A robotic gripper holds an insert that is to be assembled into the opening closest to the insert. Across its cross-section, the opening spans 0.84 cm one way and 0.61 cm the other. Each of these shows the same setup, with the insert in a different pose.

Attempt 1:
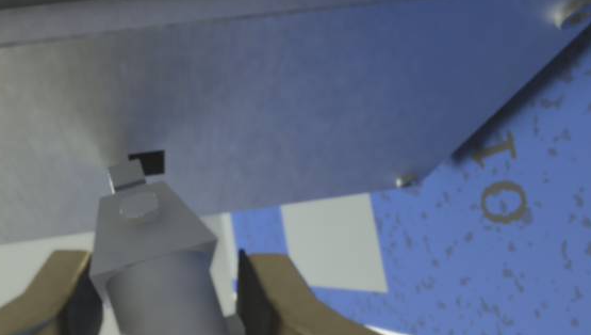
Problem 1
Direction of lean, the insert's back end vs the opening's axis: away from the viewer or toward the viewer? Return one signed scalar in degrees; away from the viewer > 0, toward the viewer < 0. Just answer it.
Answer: 0
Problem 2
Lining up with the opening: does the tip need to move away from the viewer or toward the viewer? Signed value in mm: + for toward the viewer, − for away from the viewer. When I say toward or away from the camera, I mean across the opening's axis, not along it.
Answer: -1
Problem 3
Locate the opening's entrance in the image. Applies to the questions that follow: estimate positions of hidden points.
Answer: (147, 164)
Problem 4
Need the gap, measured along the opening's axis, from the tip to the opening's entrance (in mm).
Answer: 2 mm

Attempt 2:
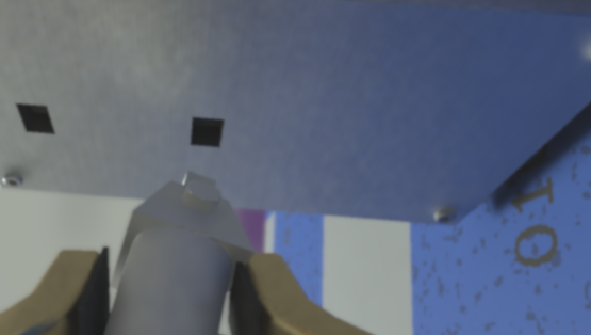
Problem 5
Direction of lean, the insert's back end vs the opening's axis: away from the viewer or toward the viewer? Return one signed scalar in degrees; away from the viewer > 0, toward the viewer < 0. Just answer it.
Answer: -13
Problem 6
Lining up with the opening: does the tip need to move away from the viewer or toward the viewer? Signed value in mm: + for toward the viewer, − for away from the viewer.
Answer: 0
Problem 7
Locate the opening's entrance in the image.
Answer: (206, 132)
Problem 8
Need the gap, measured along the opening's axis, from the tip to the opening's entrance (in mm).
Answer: 14 mm

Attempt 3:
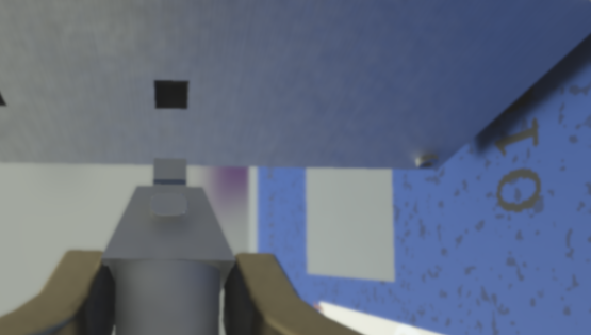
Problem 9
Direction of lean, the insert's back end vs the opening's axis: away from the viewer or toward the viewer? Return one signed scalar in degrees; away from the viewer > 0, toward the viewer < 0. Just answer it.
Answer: 0
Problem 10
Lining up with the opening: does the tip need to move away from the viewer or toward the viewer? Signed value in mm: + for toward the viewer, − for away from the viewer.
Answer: 0
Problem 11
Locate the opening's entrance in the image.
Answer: (171, 95)
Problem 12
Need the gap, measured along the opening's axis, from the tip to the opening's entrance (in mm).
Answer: 16 mm

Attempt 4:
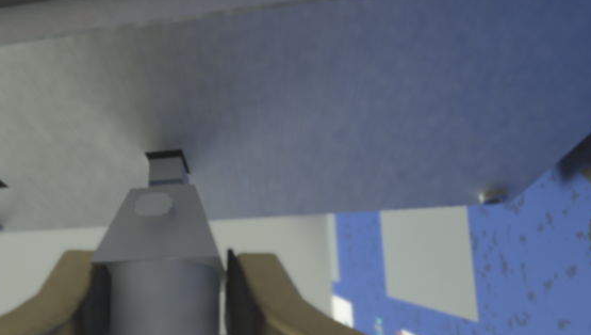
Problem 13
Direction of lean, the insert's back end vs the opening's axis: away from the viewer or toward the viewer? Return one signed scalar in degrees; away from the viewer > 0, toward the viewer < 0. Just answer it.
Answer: 0
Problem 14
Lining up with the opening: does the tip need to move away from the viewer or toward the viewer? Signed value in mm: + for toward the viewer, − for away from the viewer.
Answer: 2
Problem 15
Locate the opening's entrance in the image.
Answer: (168, 163)
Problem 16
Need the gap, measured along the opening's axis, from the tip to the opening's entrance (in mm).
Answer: 0 mm

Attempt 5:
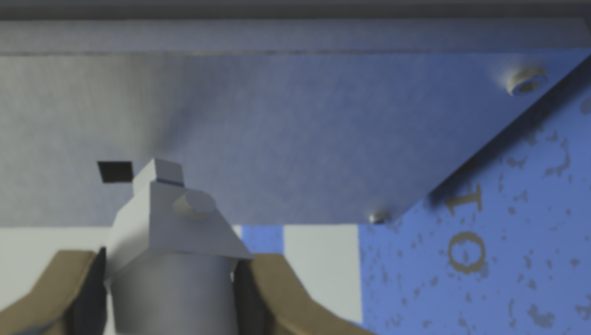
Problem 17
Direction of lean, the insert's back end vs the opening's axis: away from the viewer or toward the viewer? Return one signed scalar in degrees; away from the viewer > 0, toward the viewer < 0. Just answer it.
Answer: -3
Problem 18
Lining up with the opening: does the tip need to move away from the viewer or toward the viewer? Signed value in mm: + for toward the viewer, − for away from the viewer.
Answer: -5
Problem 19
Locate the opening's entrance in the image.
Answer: (116, 172)
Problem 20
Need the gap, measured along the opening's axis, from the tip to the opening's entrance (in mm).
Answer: 2 mm

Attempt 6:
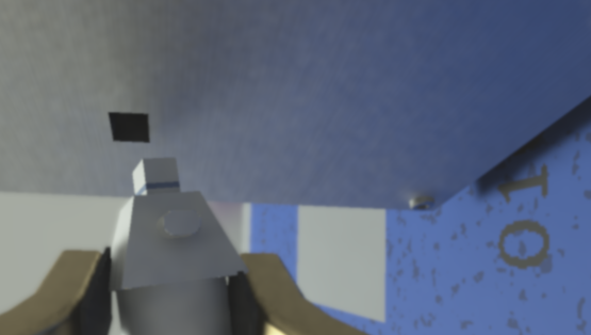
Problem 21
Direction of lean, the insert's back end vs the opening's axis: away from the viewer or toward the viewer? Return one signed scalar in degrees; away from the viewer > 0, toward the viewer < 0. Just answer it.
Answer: 13
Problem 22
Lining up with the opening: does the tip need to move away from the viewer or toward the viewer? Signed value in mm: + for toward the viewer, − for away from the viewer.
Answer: 3
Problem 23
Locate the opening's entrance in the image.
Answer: (130, 128)
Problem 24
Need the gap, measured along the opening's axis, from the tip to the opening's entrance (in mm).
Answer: 5 mm

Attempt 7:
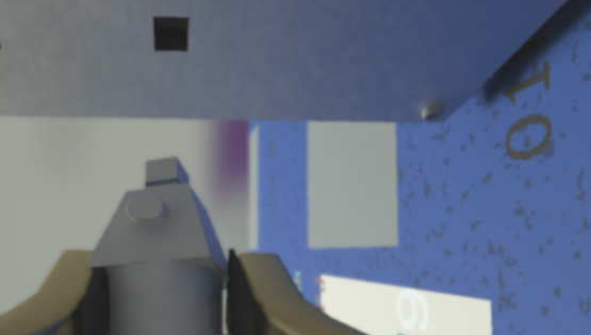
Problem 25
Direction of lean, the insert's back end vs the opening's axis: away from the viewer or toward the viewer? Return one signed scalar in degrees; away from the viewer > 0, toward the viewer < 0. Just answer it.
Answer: 0
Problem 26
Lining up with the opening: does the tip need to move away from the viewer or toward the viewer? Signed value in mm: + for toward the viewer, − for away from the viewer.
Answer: 6
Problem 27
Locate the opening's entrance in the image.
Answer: (171, 34)
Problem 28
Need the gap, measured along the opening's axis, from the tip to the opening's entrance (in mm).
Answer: 24 mm

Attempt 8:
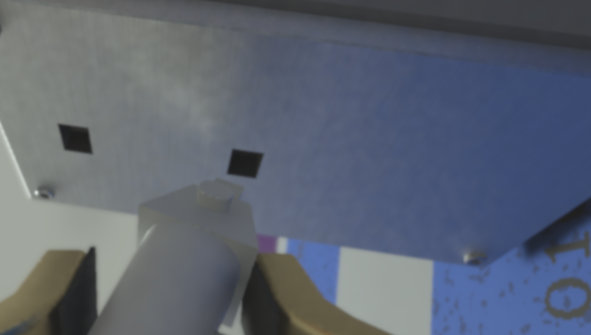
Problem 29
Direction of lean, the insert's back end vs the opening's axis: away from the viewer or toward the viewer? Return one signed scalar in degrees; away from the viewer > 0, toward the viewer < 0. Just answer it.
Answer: -16
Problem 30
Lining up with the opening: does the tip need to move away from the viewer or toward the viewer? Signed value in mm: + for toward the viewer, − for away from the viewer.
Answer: -3
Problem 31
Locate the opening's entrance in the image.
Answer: (244, 164)
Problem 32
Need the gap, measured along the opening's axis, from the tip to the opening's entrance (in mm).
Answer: 10 mm
